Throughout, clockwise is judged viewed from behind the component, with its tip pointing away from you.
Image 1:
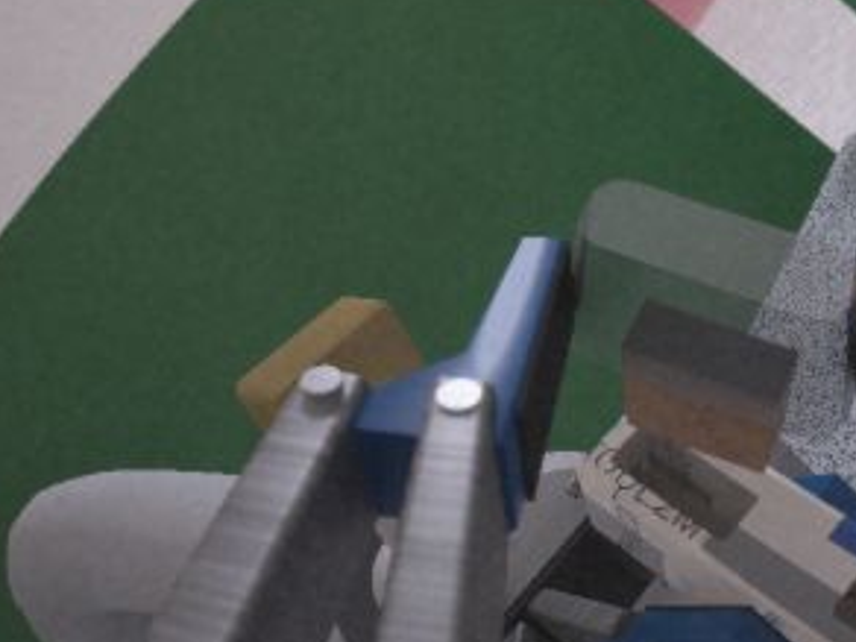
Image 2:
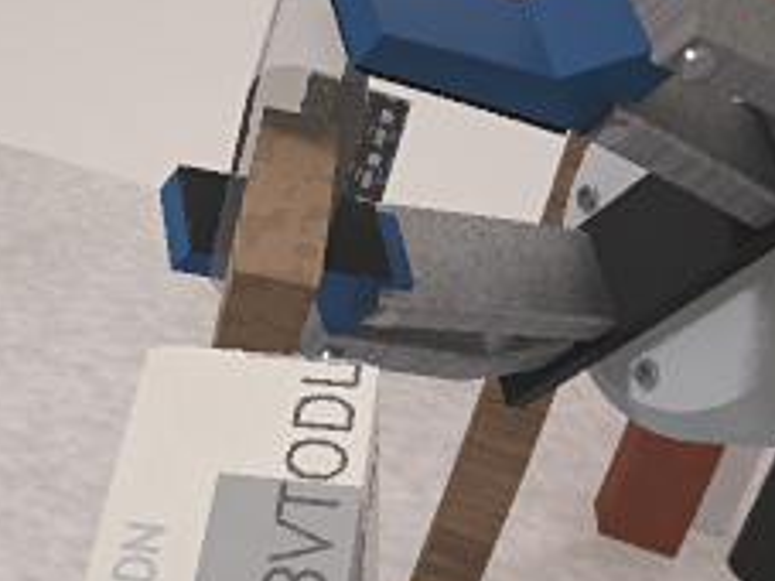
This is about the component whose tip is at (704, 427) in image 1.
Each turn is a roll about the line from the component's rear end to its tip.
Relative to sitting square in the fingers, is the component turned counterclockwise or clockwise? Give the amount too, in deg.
20 deg clockwise
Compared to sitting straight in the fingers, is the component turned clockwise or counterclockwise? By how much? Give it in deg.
20 deg clockwise
